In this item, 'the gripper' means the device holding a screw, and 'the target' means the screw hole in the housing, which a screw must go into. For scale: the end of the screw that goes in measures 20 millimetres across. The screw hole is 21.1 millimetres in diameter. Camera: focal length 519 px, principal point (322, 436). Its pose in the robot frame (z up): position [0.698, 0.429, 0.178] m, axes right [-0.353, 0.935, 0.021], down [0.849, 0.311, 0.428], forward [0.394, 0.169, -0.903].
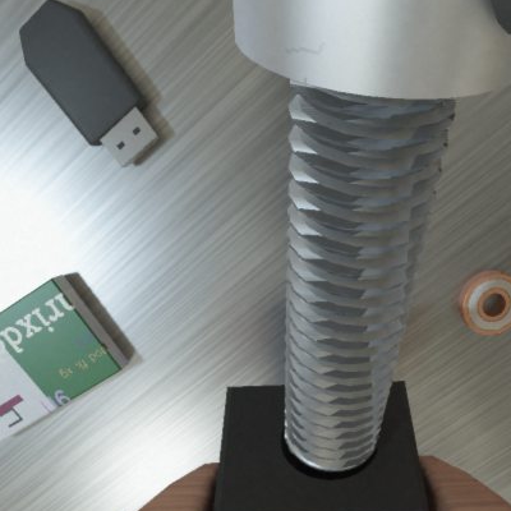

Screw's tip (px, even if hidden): (331, 435)
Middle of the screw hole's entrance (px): (329, 438)
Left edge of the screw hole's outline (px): (280, 438)
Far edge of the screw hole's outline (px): (330, 401)
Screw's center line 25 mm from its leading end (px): (342, 346)
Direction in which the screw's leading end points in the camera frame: [-0.06, 0.62, 0.78]
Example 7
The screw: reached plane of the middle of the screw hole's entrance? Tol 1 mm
Yes
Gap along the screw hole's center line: 0.8 mm
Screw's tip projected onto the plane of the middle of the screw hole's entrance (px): (331, 437)
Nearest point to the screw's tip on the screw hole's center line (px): (329, 436)
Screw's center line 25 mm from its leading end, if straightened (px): (331, 346)
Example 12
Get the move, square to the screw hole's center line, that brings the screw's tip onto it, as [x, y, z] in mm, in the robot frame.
[0.2, -0.2, 0.3]
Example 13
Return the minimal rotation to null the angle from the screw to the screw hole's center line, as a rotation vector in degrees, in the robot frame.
[2, 1, 4]
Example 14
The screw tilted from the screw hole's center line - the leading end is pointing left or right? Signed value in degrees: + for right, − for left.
-4
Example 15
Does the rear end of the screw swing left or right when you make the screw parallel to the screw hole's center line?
Left
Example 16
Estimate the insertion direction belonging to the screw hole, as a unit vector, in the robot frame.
[0.83, 0.34, -0.44]
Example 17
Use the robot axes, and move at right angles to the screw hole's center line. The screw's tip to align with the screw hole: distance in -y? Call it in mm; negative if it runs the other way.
+0.2
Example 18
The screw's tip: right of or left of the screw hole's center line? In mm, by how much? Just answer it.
0.3 mm right
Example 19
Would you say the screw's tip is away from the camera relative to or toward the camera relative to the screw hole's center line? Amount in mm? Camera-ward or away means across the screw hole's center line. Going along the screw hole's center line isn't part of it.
0.3 mm away
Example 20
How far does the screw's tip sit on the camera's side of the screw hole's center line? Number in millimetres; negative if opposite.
-0.3
